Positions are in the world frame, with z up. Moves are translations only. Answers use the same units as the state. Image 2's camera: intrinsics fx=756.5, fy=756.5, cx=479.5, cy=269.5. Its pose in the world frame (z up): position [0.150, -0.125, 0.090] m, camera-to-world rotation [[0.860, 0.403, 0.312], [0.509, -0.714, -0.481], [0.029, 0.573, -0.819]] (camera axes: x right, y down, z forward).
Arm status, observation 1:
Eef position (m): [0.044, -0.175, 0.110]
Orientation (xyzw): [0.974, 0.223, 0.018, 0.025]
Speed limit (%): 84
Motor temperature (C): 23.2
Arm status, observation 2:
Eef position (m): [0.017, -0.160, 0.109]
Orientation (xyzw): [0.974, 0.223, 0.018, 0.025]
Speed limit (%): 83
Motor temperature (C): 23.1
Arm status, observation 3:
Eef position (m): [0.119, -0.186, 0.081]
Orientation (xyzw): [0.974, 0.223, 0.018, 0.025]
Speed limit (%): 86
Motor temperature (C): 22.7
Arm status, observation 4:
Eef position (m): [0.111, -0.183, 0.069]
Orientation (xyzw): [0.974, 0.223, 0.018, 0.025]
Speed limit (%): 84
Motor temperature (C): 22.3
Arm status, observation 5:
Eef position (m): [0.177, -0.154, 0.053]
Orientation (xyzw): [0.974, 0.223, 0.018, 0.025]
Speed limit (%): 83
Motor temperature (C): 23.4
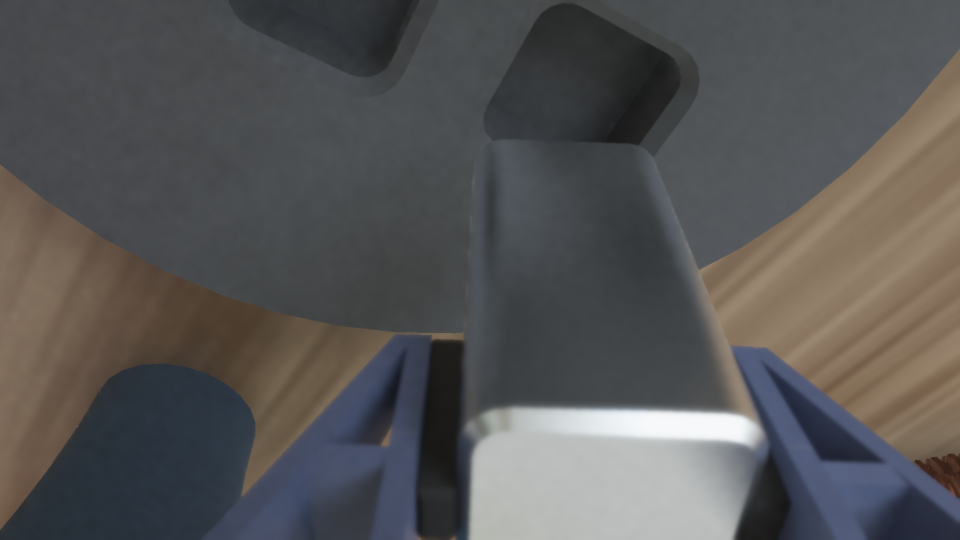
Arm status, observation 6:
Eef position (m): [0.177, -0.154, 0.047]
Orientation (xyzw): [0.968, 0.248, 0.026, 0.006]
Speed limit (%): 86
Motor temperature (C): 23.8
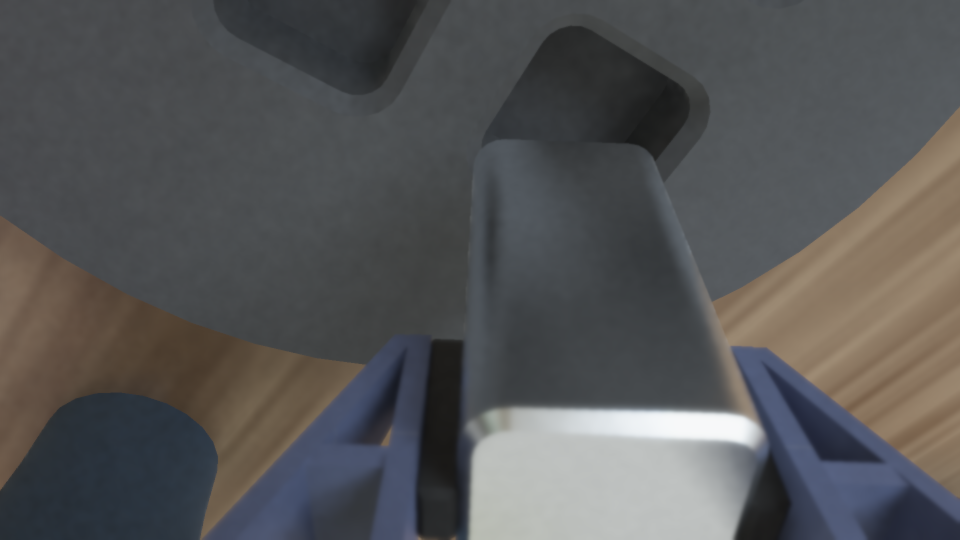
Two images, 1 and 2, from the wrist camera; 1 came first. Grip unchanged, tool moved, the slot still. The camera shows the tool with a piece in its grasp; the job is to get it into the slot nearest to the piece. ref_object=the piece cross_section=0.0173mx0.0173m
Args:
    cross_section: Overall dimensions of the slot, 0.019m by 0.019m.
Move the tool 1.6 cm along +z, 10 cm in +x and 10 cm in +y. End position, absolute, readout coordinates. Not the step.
[0.277, -0.054, 0.063]

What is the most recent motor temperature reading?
23.8 C

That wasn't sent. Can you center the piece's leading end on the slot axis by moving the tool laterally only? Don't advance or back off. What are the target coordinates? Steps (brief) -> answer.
Now at [0.177, -0.154, 0.047]
Move by [0.002, 0.005, 0.000]
x: 0.177 + 0.002 = 0.179
y: -0.154 + 0.005 = -0.149
z: 0.047 + 0.000 = 0.047
Answer: [0.179, -0.149, 0.047]

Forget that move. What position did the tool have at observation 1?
[0.044, -0.175, 0.110]
